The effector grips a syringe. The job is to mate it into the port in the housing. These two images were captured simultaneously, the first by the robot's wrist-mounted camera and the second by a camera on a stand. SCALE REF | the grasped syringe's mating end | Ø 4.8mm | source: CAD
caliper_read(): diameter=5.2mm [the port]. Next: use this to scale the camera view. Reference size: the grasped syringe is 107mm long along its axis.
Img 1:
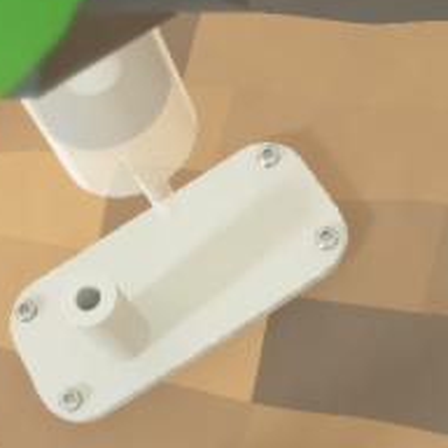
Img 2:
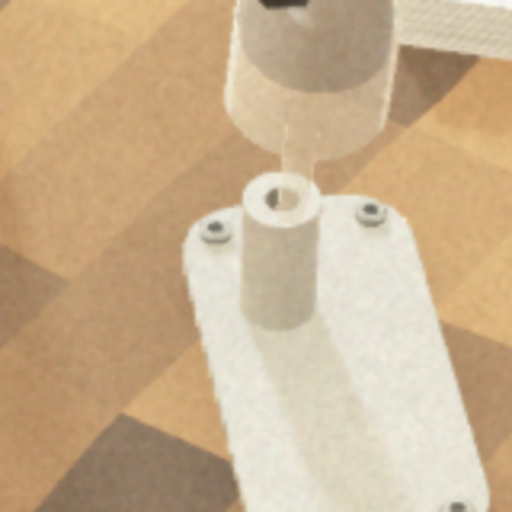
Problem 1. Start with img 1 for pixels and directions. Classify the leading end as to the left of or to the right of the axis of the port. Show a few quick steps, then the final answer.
Leading end at [167, 206], port at [88, 298]
Gap along the axis ≈ 18.7 mm
Pushed straight in, it lands at [196, 250]
Its miss has a component of 110.8 px to the right
Scale that way ≈ 5.18 px/mm
Offset = 110.8 / 5.18 = 21.4 mm
Answer: right

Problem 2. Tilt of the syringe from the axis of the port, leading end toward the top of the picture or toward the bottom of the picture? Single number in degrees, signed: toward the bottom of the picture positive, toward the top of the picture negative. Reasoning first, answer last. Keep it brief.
Leading end at [167, 206]
30 mm back along its center line: [112, 106]
If it were straight, that would be at [109, 118]
The difference has a component of 11.9 px toward the top of the picture
At about 5.66 px/mm, that's 11.9 / 5.66 = 2.1 mm
Its upper end leans asin(2.1 / 30) = 4° that way, so its leading end points toward the bottom of the picture
Answer: 4

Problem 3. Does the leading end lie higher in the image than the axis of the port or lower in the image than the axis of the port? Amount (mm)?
6.2 mm higher
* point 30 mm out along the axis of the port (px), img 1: [25, 232]
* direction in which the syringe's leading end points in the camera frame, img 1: [0.35, 0.54, 0.77]
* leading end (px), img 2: [290, 214]
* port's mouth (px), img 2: [282, 199]
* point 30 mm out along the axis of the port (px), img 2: [289, 42]
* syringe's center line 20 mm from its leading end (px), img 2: [305, 110]
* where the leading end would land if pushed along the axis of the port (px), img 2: [286, 310]

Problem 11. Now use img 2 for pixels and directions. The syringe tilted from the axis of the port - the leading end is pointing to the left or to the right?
left

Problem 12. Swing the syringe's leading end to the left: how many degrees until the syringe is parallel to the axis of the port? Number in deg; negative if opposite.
-4
